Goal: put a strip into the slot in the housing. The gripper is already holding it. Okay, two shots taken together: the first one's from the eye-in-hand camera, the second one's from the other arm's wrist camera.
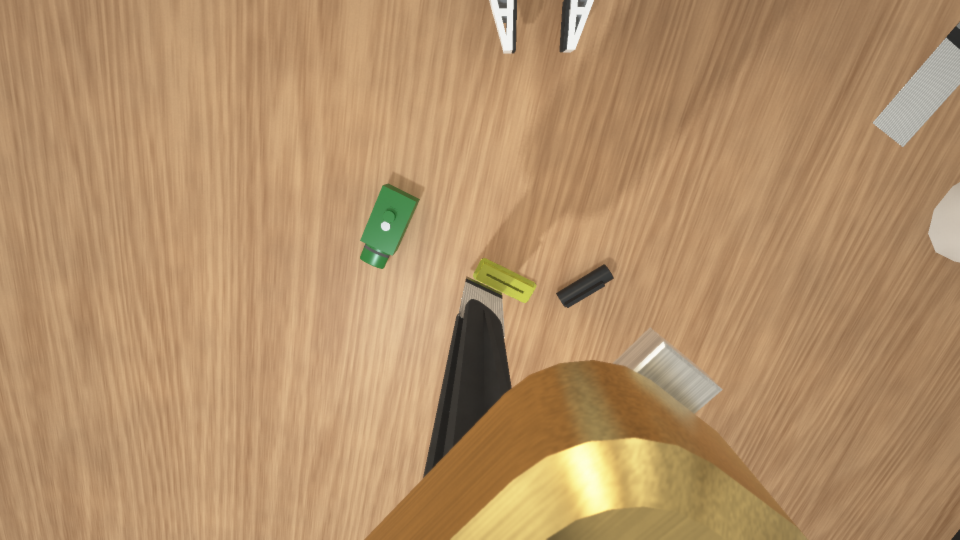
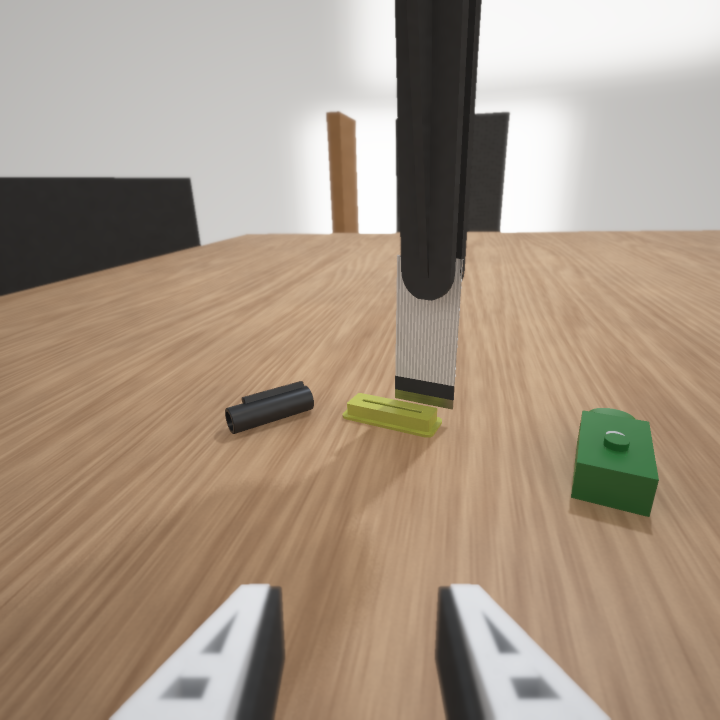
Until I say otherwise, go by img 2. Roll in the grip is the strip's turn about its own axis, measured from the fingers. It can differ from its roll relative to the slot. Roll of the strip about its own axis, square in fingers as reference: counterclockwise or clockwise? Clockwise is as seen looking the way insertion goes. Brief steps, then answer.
Across its tip, its midline runs from [396, 398] to [451, 409]
Square in the fingers, that would run from [399, 395] to [448, 411]
So it's rolled about 13° counterclockwise
Answer: Counterclockwise

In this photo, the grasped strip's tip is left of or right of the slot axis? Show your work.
Tip at [423, 403], slot at [391, 405]
Gap along the axis ≈ 0.3 mm
Pushed straight in, it lands at [423, 404]
Its miss has a component of 31.8 px right
Scale that way ≈ 2.51 px/mm
Offset = 31.8 / 2.51 = 12.7 mm
Answer: Right

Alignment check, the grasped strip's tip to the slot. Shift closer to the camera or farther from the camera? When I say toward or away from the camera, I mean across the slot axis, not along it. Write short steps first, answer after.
Img 2: tip at [423, 403], slot at [391, 405]
Img 1: tip at [484, 284], slot at [505, 283]
Let g be the gap along the axis, d the offset away from img 2's camera, and s the offset to the right in img 2
s ≈ 12.7 mm
In img 2 it looks 0.9 mm out along the axis: 0.89 g + 0.46 d - 0.02 s = 0.9
In img 1 it looks -1.0 mm out along the axis: 0.34 g + 0.91 d - 0.23 s = -1.0
Solving: g = 0.3 mm, d = 2.0 mm
Answer: Closer
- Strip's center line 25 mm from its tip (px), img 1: [483, 300]
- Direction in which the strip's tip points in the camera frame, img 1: [0.02, -0.30, 0.95]
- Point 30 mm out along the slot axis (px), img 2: [390, 334]
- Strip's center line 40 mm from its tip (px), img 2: [427, 306]
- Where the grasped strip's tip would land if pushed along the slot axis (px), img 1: [484, 284]
